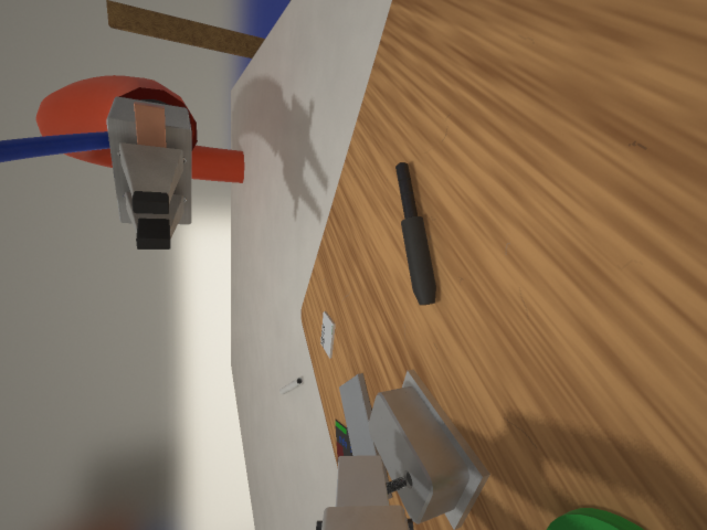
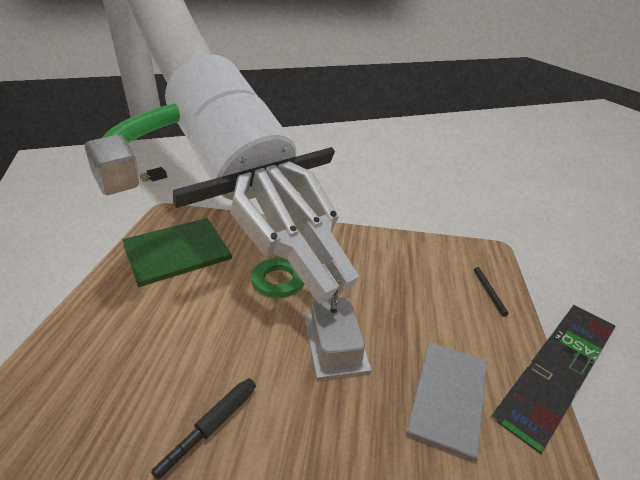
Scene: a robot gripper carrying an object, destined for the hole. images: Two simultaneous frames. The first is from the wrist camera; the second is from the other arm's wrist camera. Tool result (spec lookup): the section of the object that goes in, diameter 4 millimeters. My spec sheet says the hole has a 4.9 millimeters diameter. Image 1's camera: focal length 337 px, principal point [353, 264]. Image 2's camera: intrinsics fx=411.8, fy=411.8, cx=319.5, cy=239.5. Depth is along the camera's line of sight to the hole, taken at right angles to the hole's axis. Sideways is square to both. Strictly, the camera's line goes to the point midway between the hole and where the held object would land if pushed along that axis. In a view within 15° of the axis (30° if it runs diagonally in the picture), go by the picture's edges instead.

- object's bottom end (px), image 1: [404, 481]
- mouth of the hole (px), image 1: [407, 479]
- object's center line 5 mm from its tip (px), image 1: [394, 485]
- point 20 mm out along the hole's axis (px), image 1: [364, 494]
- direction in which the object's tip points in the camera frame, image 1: [0.90, -0.06, 0.43]
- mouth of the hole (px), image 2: [333, 309]
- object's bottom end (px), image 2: [333, 307]
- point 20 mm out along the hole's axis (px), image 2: [335, 288]
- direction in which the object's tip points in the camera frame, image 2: [-0.04, 0.84, 0.55]
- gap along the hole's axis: 2 mm
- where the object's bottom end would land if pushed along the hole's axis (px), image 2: [333, 309]
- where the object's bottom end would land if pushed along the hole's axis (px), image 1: [408, 480]
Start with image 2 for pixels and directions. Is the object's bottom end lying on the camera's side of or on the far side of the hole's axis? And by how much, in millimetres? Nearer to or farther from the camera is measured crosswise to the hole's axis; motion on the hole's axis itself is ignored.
0 mm
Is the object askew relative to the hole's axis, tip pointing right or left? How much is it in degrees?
0 degrees
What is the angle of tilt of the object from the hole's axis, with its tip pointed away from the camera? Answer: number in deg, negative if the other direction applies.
-2
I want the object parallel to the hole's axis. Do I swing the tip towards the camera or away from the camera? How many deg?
away, 2 degrees
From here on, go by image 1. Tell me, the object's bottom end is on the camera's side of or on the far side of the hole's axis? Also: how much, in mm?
0 mm
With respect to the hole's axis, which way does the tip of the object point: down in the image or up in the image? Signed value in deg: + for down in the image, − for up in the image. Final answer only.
-2
